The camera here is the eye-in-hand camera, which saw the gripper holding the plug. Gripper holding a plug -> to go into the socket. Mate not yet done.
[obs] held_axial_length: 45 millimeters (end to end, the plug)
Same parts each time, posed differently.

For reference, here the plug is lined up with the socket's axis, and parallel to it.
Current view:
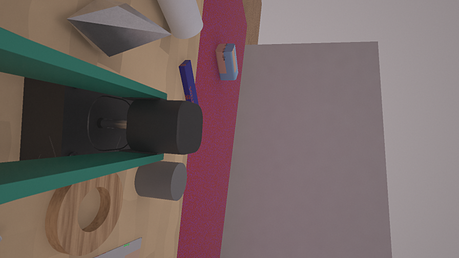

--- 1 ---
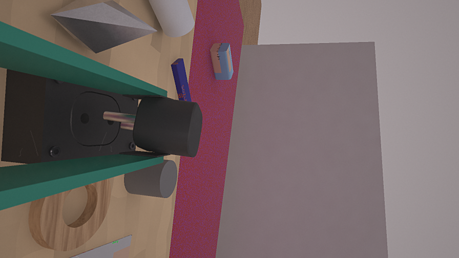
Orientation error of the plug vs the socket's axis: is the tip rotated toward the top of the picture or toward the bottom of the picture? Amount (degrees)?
5° up
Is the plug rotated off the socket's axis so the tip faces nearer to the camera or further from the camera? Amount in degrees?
11° nearer
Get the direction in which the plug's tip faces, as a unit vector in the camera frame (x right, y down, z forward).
[-0.99, -0.13, 0.04]

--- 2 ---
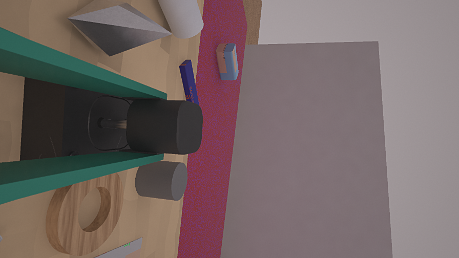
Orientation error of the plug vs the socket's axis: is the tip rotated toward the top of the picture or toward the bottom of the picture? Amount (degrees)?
0°
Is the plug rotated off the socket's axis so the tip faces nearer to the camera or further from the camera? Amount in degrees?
0°
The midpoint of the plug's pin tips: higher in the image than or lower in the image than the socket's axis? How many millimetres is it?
0.2 mm lower
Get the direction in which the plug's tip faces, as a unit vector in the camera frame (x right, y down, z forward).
[-0.97, -0.05, 0.23]

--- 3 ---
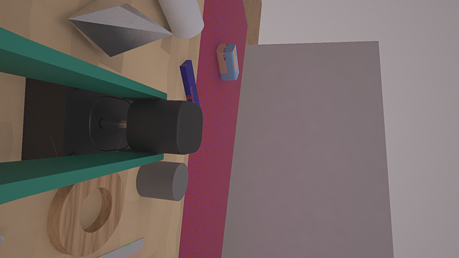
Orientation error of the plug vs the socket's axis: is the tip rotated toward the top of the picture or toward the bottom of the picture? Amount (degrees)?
0°
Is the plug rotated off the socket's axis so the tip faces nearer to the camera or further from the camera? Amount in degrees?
0°
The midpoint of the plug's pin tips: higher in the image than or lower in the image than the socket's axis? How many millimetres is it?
0.1 mm higher
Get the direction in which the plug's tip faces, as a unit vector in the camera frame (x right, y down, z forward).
[-0.97, -0.05, 0.23]

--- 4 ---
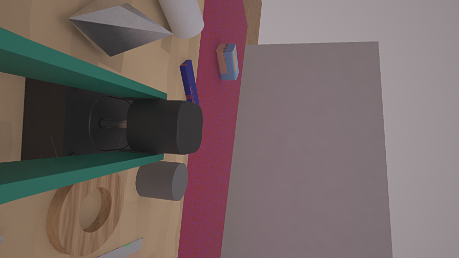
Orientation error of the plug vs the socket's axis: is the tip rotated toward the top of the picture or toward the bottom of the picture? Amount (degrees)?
0°
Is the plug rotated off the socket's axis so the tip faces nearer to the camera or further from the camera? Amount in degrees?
0°
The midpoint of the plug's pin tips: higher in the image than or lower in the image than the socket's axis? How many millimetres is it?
0.0 mm
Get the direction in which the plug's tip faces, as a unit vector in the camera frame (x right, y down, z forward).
[-0.97, -0.05, 0.23]

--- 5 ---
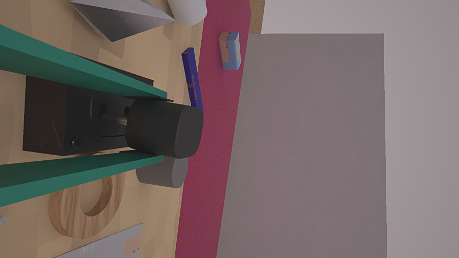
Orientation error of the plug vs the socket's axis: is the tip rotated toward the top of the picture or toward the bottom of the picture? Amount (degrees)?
5° up
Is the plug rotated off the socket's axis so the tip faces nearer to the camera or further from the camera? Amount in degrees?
0°
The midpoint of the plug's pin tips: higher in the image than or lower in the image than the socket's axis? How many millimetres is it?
4.2 mm lower
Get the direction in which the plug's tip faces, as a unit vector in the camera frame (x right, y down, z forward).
[-0.96, -0.18, 0.22]
